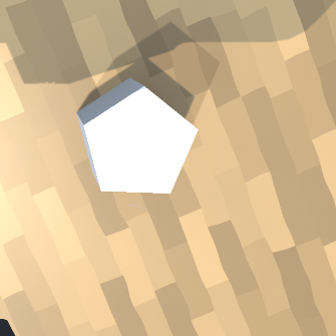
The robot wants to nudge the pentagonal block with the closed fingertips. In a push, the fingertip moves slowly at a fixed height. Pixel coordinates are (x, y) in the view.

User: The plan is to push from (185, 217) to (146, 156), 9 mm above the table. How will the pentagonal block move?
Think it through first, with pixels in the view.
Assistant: In the view, it goes mostly up.
The center of mass is at (132, 137). Projected to the push's height, it's at (129, 134).
The push's line passes through the center of mass.
Pushing up, through the center of mass, slides it with almost no turn.
Answer: It slides along with almost no turn.
